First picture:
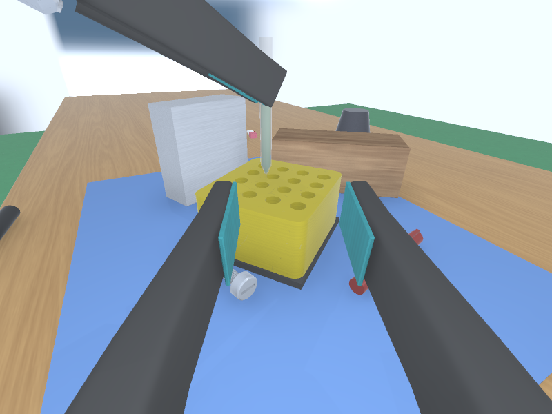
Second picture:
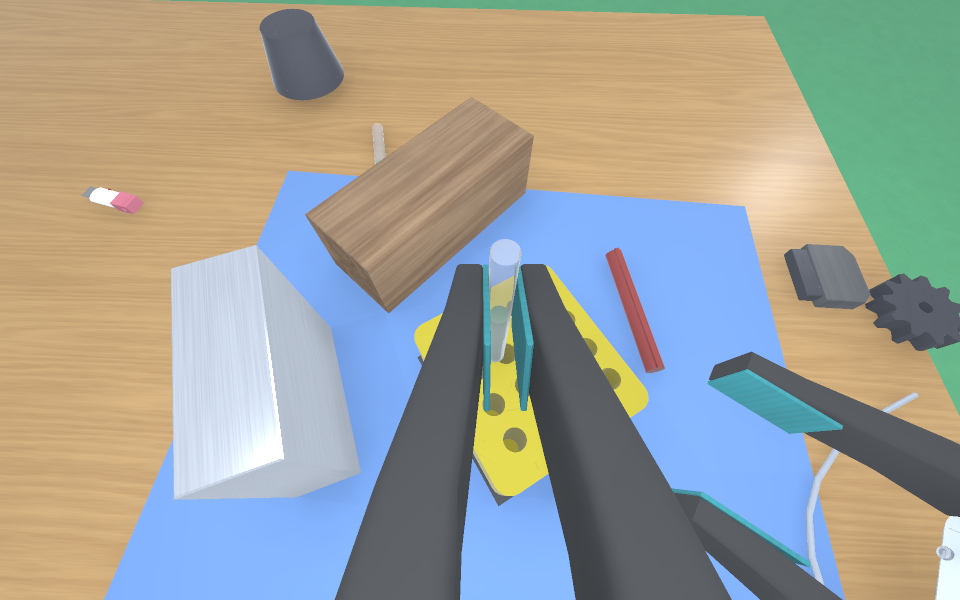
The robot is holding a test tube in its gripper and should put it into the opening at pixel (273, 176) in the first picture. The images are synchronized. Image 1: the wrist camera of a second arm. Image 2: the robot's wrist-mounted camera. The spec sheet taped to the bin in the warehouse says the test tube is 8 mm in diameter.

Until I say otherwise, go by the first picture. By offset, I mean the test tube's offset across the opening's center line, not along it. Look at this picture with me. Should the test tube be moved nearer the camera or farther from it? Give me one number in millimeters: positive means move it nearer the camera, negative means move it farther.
+3.0 mm
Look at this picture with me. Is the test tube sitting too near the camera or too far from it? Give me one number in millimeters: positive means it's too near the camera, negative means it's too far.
-3.0 mm
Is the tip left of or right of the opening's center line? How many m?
Left, 0.0051 m
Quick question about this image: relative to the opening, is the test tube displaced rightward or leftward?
It's displaced leftward.
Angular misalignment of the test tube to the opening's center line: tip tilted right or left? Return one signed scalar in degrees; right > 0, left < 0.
0
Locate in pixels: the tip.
(266, 173)
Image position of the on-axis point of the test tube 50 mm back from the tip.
(265, 102)
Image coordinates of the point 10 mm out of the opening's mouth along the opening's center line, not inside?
(273, 163)
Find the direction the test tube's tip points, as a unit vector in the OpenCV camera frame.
[-0.01, 0.88, 0.48]
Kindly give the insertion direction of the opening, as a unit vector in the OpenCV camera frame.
[-0.01, 0.88, 0.48]
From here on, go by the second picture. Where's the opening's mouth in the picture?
(505, 353)
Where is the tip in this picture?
(494, 358)
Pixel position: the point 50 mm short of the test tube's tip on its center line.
(499, 312)
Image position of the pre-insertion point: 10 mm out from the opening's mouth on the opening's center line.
(507, 346)
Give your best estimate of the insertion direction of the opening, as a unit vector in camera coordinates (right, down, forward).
[0.00, 0.45, 0.90]
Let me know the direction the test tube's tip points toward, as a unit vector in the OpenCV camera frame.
[0.00, 0.45, 0.90]
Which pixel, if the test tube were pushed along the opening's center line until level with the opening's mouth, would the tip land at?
(494, 359)
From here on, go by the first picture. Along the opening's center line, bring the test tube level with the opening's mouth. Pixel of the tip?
(266, 174)
